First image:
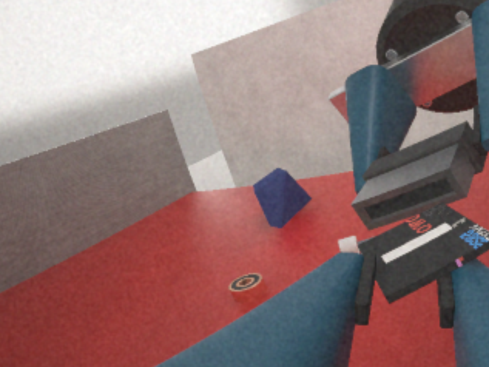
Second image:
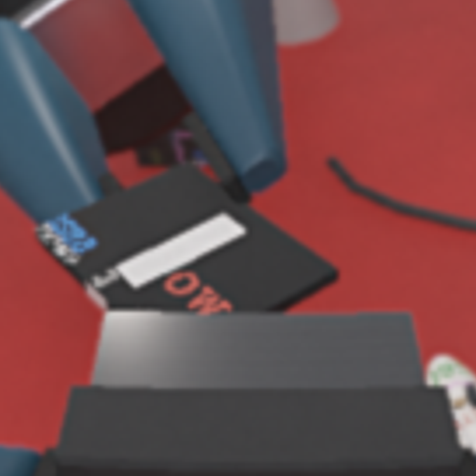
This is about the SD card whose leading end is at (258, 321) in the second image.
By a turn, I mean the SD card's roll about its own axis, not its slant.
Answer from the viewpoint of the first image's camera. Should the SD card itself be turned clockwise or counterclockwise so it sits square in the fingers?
Clockwise
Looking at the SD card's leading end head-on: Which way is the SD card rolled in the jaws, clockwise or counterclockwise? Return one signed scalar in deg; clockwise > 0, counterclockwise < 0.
26
